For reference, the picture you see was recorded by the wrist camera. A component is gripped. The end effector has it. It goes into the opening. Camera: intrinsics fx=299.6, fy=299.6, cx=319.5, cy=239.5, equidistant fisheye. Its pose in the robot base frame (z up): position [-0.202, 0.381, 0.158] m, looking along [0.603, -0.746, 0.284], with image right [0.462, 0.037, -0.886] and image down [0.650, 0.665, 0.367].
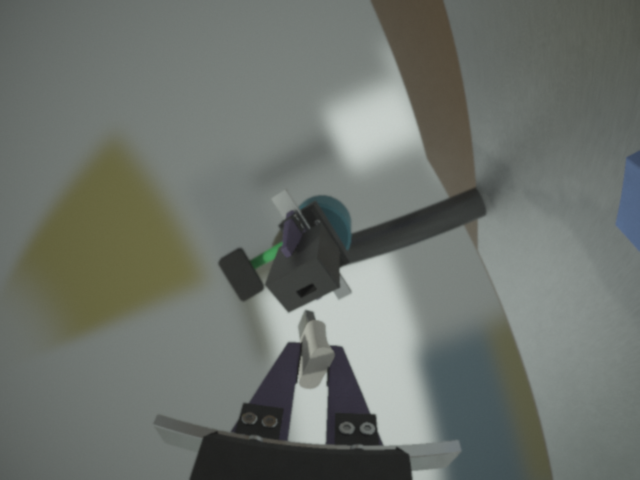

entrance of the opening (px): (306, 290)
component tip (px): (305, 319)
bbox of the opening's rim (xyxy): [295, 283, 317, 298]
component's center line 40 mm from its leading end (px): (314, 362)
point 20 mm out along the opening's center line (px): (304, 308)
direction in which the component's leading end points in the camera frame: [-0.15, -0.30, 0.94]
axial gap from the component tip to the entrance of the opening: 32.6 mm
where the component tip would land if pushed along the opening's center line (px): (309, 289)
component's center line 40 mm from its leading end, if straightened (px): (299, 369)
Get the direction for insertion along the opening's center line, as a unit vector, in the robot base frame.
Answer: [0.30, -0.95, 0.07]
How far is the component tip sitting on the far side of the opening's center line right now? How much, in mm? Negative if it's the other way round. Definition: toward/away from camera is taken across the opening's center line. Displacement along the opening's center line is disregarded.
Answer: -1.8
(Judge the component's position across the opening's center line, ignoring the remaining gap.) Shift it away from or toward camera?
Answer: Away
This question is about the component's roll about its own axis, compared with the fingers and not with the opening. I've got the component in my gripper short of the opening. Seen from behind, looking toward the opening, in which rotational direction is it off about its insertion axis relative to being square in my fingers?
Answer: Clockwise
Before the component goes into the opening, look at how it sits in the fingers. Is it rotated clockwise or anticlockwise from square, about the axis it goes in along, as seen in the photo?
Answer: It's rotated clockwise from square.
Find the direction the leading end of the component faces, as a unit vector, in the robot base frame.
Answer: [0.31, -0.91, 0.29]
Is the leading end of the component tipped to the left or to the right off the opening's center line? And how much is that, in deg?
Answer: left, 9.9°
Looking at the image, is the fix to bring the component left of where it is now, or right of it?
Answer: The fix is to bring it left.
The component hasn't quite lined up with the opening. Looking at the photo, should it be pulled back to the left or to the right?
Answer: It should be pulled back to the left.
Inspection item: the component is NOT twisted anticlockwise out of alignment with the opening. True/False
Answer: False
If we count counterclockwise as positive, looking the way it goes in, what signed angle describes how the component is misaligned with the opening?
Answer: 35.7°
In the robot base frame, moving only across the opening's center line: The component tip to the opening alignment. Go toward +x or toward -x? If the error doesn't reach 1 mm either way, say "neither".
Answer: neither
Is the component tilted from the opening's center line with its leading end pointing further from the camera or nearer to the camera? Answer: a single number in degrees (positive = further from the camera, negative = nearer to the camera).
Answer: 8.2
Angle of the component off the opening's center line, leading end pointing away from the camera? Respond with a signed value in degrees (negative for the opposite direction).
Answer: 8.2
